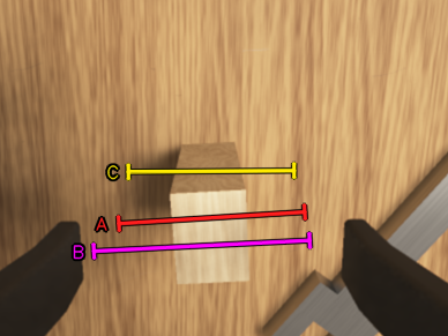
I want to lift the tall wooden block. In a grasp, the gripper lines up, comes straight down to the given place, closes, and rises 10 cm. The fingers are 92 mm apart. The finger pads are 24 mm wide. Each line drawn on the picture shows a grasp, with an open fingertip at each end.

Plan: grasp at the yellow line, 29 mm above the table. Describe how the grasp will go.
It's held firmly, and lifts cleanly.
